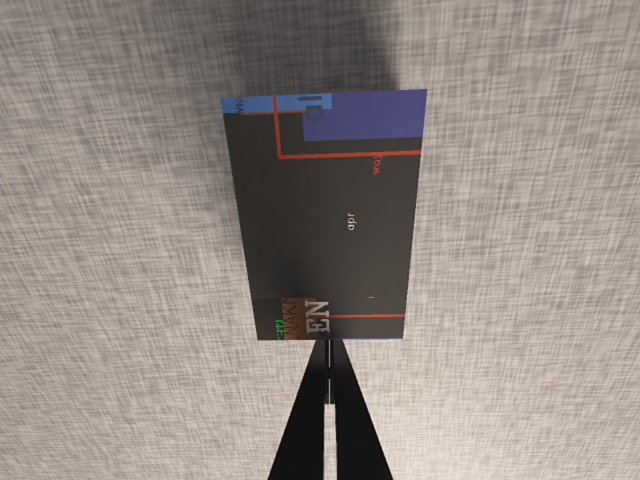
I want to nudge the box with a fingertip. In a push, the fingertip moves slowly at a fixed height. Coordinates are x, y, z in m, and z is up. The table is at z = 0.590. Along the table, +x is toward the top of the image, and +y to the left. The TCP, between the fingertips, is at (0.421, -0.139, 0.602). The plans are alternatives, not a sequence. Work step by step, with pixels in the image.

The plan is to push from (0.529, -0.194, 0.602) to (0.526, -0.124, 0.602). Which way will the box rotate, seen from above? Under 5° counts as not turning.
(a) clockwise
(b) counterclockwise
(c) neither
Center of mass: (326, 225)
Path: (467, 132) to (296, 139)
Looking along the push, its line passes 0.037 m right of the center of mass.
Pushing on the right turns it counterclockwise.
Answer: b

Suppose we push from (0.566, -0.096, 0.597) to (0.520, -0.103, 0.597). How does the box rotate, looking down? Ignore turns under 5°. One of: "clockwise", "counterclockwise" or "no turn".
Center of mass: (326, 225)
Path: (222, 27) to (251, 153)
Looking along the push, its line passes 0.029 m right of the center of mass.
Pushing on the right turns it counterclockwise.
Answer: counterclockwise

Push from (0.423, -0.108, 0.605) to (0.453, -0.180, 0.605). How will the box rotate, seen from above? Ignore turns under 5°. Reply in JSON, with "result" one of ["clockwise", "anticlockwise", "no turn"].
Center of mass: (326, 225)
Path: (273, 338) to (411, 294)
Looking along the push, its line passes 0.050 m right of the center of mass.
Pushing on the right turns it counterclockwise.
Answer: {"result": "anticlockwise"}
